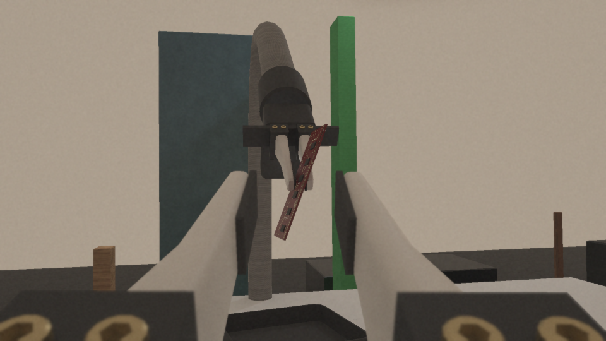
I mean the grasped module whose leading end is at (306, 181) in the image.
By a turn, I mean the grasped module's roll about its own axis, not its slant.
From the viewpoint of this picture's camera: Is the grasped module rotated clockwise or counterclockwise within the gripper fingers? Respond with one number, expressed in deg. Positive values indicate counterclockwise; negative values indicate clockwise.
-22

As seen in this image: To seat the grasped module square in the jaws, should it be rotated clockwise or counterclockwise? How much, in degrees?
Counterclockwise, 22 deg
